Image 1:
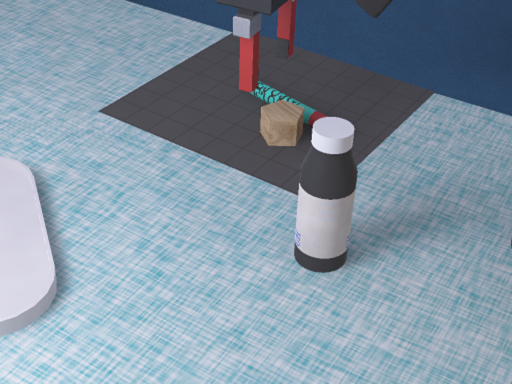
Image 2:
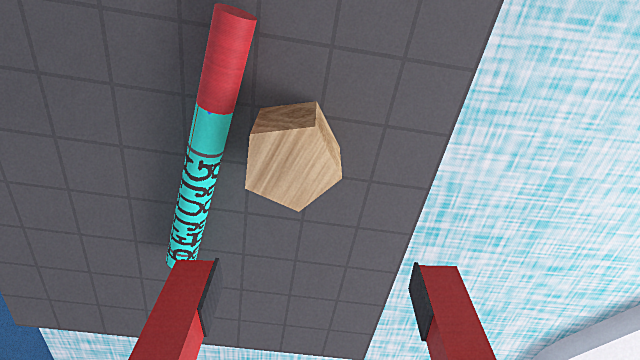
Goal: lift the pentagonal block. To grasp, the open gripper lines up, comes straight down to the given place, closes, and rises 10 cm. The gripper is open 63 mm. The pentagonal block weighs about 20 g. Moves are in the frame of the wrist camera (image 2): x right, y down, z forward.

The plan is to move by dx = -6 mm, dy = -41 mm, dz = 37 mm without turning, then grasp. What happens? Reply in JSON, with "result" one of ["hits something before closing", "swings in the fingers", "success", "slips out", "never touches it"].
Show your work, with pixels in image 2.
Open fingertips: (231, 155) and (375, 159)
Their height above the table: 21 mm
Way in: clear.
The fingers overlap it by 8 mm from their tips.
Width at the pads: 40 mm
Once gripped, the pads press on it about 5° from head-on.
Weight: about 20 g
Center of mass: (292, 153), 2 mm horizontally from the middle of where it's gripped
The pads can hold that.
Answer: {"result": "success"}
